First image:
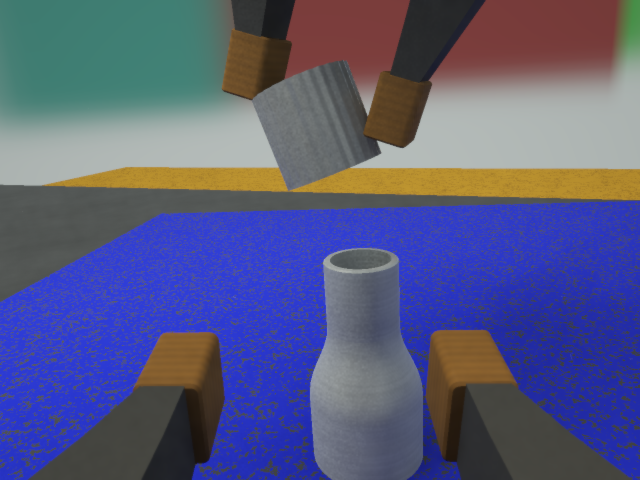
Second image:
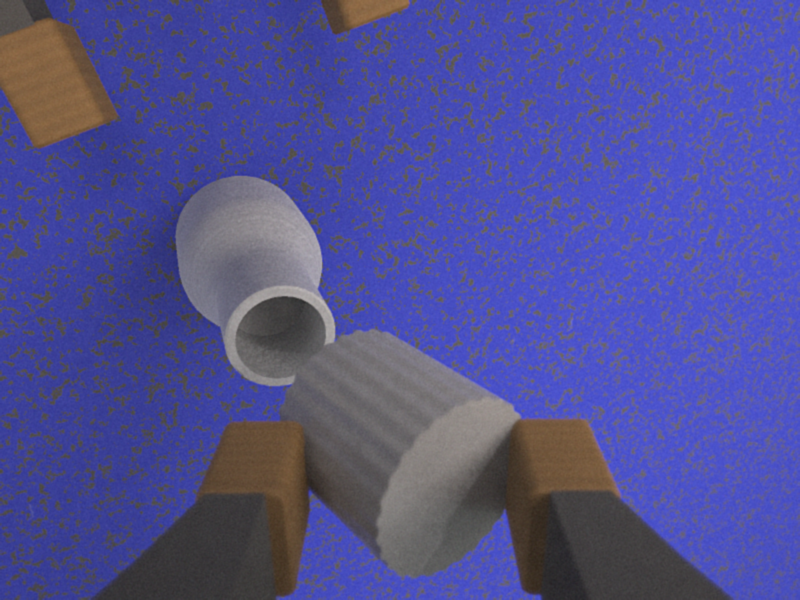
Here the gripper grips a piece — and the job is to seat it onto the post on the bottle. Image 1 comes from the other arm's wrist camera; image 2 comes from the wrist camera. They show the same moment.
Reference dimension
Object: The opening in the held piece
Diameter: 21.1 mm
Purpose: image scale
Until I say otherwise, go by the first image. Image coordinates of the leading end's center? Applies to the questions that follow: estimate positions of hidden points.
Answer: (334, 171)
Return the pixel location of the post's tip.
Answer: (360, 258)
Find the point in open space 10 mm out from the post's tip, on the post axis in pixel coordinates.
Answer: (359, 222)
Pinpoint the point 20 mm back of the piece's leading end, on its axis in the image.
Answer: (306, 99)
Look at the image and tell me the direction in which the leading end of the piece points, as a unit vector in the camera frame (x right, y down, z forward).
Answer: [0.37, 0.92, 0.15]
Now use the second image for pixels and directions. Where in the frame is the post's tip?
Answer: (281, 338)
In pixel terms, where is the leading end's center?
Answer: (351, 408)
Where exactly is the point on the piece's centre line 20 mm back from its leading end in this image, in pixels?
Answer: (434, 471)
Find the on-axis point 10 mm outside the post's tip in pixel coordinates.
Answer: (291, 363)
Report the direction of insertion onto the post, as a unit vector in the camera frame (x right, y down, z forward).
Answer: [-0.32, -0.38, 0.87]
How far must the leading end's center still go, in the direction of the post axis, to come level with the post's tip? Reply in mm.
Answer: 23.1 mm
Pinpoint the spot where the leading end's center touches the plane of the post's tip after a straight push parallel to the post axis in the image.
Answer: (319, 344)
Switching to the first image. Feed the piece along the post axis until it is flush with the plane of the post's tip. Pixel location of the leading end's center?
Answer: (338, 254)
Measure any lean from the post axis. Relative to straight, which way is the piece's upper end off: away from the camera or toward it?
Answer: Its upper end is off away from the camera.
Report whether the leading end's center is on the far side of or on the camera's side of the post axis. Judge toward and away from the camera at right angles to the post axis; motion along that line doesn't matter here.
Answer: far side
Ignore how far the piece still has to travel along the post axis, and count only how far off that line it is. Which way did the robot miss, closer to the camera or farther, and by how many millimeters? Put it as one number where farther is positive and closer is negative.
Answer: +4.2 mm
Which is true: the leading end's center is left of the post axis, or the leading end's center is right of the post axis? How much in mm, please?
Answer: left, 5.9 mm
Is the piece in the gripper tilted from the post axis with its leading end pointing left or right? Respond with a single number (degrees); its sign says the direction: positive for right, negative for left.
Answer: 19
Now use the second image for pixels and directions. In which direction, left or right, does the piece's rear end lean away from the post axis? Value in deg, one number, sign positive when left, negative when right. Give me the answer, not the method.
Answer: -18
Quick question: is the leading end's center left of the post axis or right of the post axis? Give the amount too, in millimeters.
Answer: right, 5.8 mm
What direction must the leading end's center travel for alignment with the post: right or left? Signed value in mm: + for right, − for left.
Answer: -5.8
